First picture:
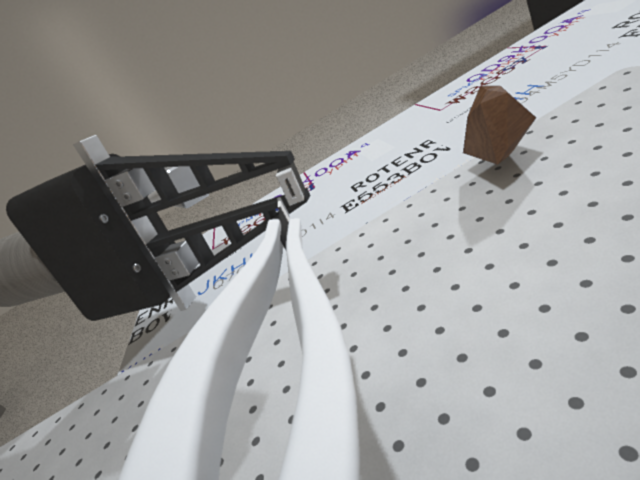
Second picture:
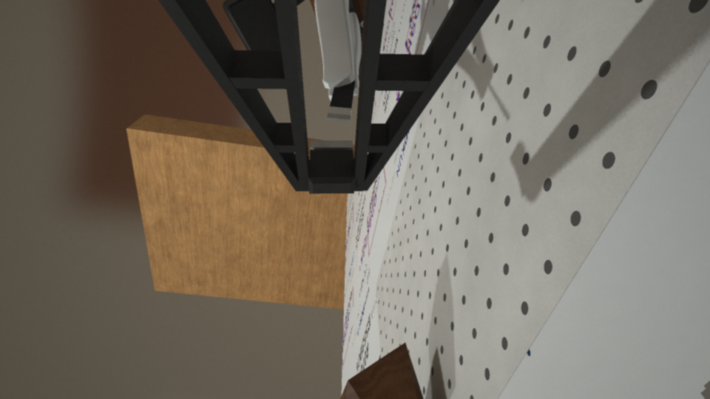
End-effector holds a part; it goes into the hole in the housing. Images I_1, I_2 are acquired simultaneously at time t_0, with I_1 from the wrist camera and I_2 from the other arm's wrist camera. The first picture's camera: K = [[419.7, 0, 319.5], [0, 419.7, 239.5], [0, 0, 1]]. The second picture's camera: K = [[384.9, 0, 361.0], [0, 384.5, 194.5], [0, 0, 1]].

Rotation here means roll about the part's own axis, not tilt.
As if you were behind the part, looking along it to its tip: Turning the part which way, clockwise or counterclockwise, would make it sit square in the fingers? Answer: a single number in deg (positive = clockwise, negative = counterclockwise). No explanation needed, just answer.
21.0

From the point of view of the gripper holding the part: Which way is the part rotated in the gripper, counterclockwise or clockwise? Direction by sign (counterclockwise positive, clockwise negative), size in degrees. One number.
21.0

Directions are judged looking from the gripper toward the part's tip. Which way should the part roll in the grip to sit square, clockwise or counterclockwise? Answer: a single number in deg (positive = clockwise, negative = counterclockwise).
21.0

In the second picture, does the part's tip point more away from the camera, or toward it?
toward

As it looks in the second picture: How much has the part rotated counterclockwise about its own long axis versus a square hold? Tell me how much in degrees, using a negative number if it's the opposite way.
-21.0
